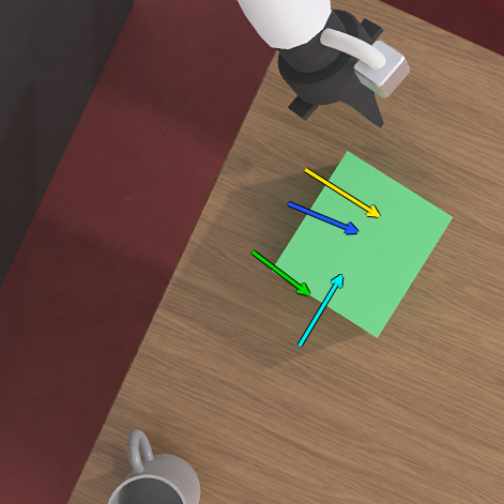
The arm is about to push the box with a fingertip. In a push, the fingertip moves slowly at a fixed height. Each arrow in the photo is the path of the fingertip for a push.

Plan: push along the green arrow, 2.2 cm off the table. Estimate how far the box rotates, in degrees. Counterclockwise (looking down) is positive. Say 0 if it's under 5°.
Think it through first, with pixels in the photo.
The push goes from (253, 252) to (307, 293).
In the photo, it goes mostly right.
The center of mass is at (359, 245).
The push's line passes below the center of mass.
Pushing right, below the center of mass, turns it counterclockwise.
Answer: 21
